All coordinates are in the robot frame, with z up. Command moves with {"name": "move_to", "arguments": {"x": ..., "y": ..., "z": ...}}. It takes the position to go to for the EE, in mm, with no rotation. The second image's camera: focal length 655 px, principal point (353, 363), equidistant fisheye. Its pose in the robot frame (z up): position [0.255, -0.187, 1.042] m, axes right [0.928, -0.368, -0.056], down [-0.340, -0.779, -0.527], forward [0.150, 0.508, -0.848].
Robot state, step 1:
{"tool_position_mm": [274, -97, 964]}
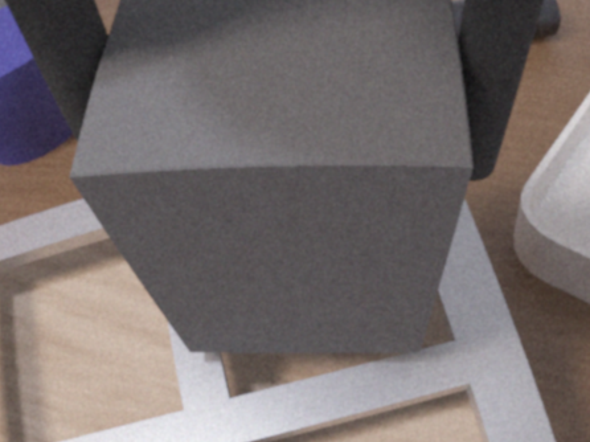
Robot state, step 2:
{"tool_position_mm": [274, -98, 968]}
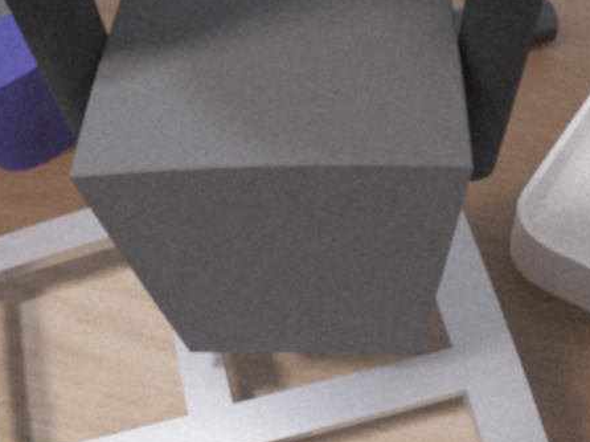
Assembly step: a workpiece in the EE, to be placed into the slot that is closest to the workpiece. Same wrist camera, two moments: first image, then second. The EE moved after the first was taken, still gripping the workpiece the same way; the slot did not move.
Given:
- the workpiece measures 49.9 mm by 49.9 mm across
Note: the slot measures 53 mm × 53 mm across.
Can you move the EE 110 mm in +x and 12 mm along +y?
{"name": "move_to", "arguments": {"x": 384, "y": -86, "z": 968}}
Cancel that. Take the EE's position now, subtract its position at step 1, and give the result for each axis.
[0, -1, 4]
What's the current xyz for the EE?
[274, -98, 968]
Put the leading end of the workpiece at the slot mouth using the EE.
{"name": "move_to", "arguments": {"x": 276, "y": -97, "z": 956}}
